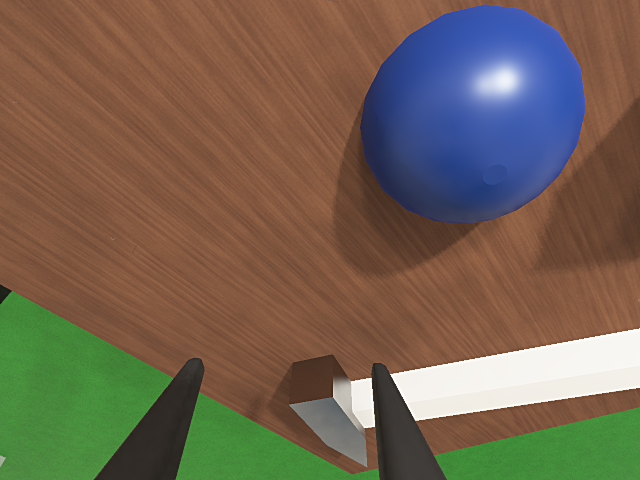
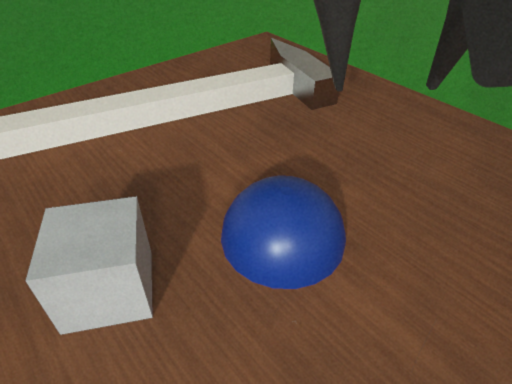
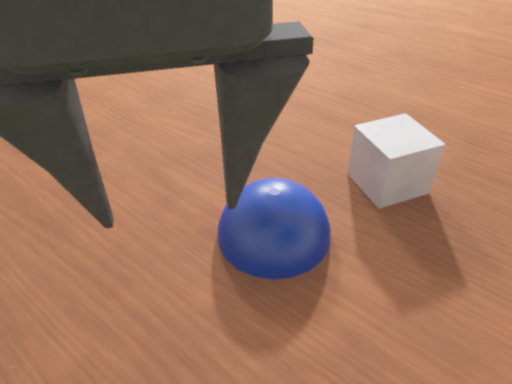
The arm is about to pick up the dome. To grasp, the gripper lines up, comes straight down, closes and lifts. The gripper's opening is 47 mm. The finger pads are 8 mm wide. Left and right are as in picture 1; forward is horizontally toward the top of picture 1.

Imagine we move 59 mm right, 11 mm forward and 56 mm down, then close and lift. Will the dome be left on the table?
Yes

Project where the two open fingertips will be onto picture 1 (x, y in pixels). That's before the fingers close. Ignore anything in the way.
(394, 216) and (522, 218)

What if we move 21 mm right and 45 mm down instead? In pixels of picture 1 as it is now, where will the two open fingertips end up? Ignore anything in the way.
(292, 256) and (420, 259)

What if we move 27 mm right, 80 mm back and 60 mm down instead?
(312, 345) and (400, 348)

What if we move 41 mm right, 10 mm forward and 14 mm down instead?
(351, 303) and (516, 307)

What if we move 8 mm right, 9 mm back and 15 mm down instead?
(244, 337) and (389, 341)

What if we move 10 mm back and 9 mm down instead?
(217, 356) and (366, 360)

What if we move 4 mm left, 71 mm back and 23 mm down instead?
(238, 406) and (343, 409)
